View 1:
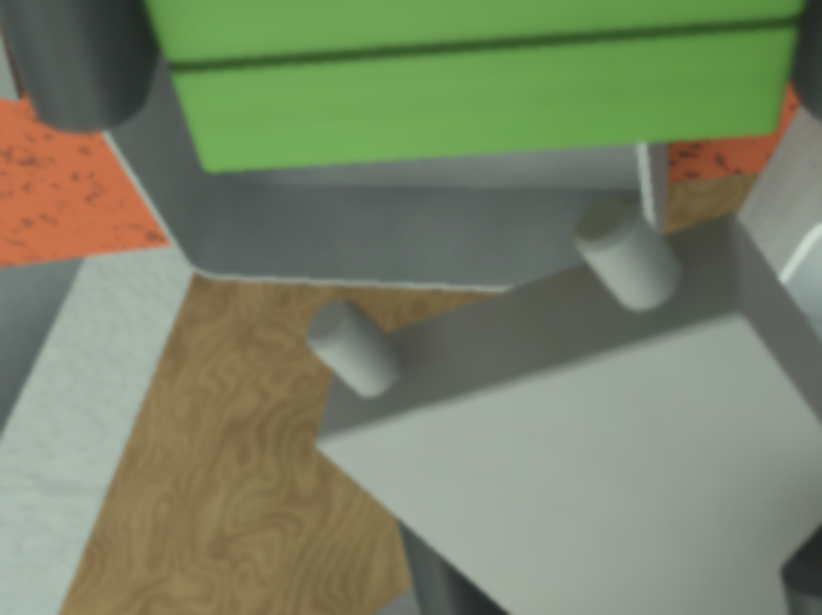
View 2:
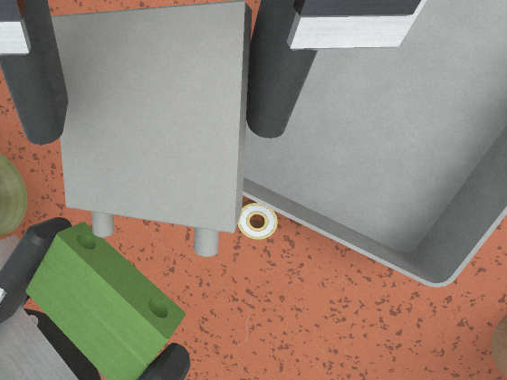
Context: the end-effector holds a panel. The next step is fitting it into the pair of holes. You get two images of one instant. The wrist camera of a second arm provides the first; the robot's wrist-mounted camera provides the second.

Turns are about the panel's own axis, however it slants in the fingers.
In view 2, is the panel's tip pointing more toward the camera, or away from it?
away
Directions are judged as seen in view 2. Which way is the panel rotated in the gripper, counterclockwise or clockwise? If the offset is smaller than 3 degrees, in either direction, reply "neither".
clockwise
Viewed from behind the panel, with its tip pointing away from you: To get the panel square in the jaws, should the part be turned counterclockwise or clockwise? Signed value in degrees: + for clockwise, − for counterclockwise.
-24
